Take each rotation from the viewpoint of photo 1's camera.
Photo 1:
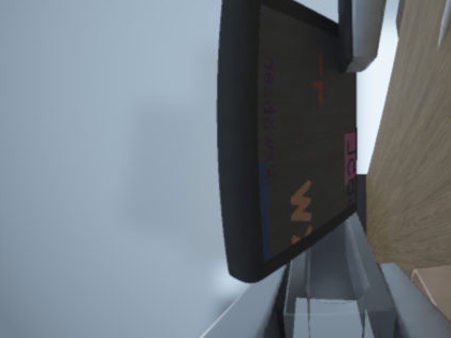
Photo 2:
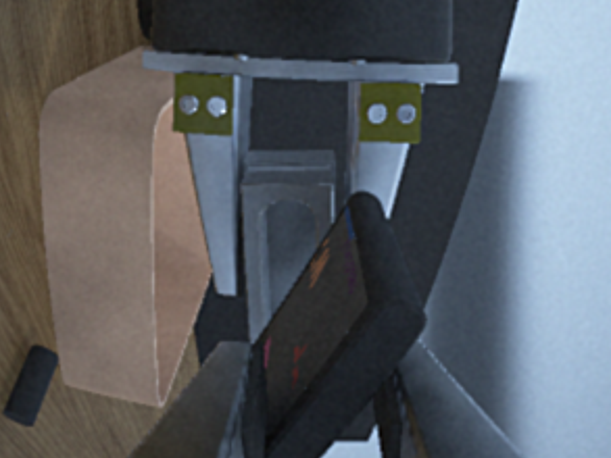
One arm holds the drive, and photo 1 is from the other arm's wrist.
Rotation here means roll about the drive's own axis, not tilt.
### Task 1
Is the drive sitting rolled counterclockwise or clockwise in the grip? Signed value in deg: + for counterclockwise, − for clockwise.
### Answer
-31

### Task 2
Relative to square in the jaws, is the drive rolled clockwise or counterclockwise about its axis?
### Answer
Clockwise
